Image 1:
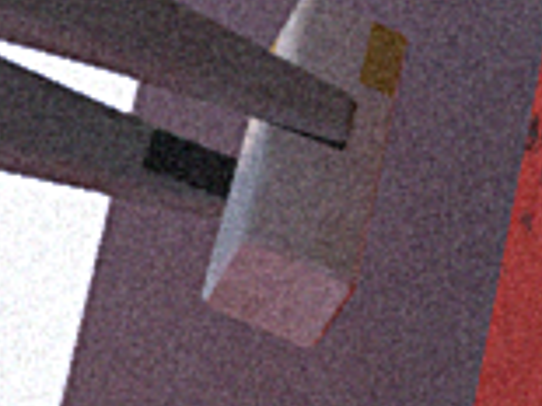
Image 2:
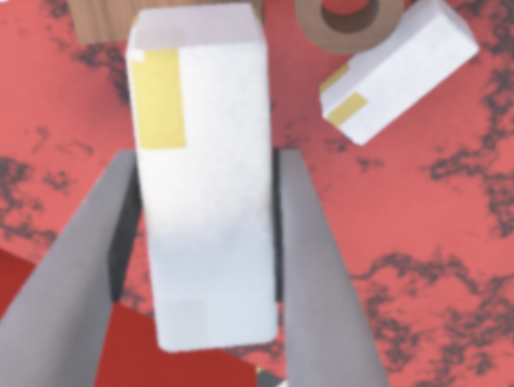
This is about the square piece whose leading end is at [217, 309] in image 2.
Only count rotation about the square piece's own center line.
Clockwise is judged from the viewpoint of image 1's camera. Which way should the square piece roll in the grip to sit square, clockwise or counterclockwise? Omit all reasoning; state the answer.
Counterclockwise
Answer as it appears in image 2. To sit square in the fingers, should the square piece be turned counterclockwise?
No
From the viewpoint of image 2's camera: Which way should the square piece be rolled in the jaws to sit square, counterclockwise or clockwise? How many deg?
Clockwise, 5.1 degrees
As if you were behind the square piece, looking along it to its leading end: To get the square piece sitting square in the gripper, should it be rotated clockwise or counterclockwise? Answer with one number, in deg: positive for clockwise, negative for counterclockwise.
5.1
